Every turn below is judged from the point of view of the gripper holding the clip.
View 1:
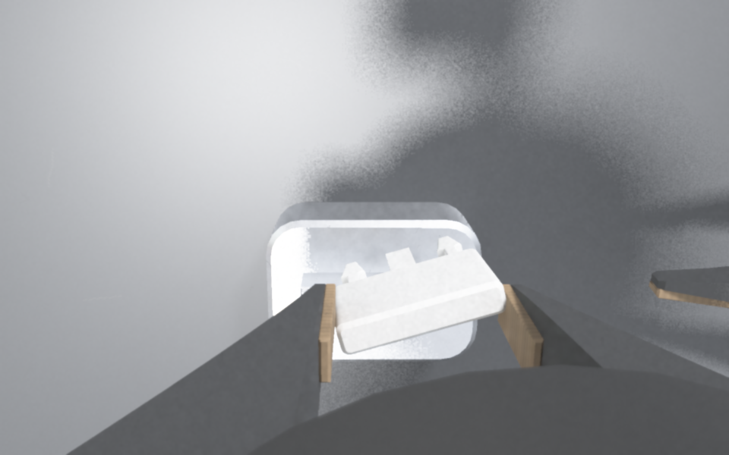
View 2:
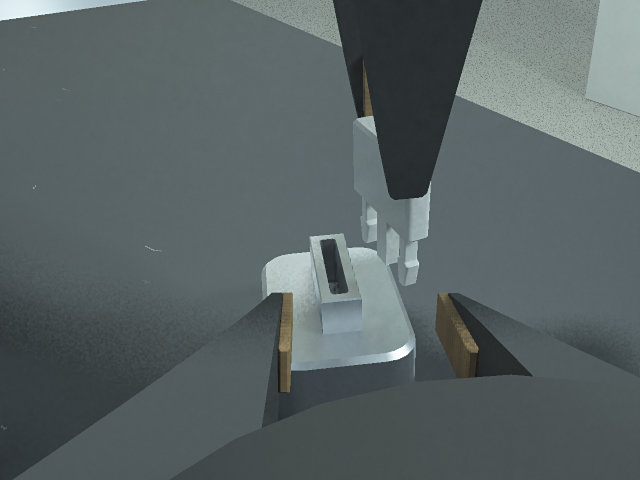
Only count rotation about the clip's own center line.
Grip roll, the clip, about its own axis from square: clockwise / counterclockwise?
Counterclockwise
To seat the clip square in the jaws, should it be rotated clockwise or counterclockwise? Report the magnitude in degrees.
Clockwise, 16°
